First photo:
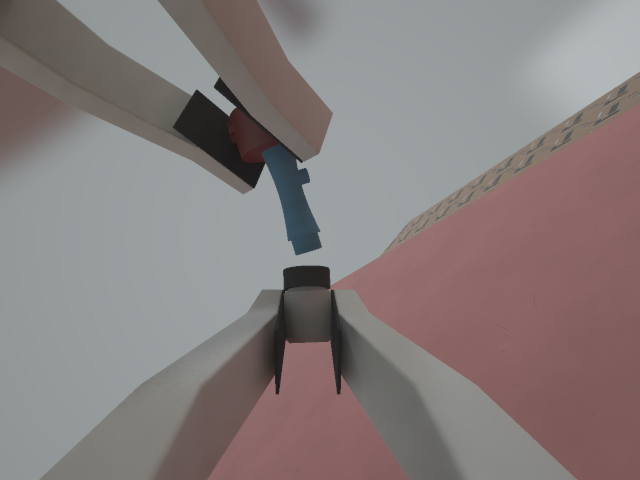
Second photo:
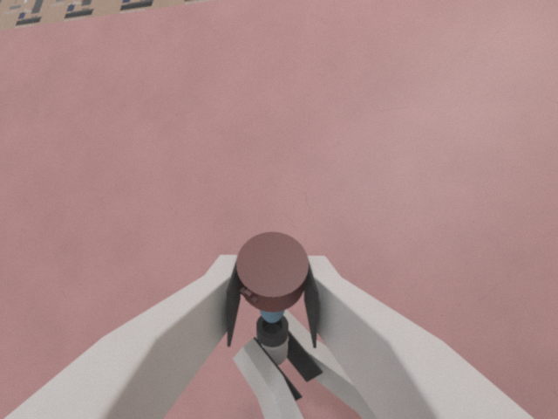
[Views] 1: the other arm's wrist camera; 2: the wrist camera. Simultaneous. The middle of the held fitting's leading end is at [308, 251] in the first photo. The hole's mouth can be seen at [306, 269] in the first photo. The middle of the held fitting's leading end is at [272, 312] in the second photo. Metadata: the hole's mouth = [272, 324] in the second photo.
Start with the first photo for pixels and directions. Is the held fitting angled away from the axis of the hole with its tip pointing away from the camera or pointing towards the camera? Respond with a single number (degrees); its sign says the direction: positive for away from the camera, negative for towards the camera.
14
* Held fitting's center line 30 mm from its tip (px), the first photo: [283, 169]
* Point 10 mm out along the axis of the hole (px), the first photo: [305, 241]
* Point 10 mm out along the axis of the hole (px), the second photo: [272, 310]
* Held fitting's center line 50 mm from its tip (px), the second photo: [272, 265]
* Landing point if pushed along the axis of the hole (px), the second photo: [271, 321]
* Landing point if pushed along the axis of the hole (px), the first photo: [309, 270]

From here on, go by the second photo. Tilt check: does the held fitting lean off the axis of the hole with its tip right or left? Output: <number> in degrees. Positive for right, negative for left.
0
